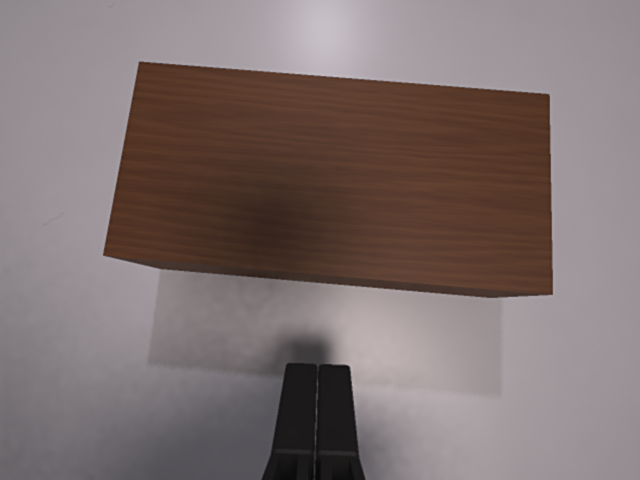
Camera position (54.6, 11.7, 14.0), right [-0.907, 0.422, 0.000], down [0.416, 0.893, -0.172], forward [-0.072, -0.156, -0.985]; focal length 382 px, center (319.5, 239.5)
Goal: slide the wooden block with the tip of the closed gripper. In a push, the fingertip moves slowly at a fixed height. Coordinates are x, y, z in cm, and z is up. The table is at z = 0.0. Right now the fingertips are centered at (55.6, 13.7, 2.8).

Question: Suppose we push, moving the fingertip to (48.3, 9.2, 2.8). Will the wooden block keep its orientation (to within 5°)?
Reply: No.

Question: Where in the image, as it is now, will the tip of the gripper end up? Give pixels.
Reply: (469, 143)

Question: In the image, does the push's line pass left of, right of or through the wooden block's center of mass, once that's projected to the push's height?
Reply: Right of it

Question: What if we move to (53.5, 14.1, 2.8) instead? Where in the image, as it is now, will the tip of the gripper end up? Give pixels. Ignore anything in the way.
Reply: (390, 366)
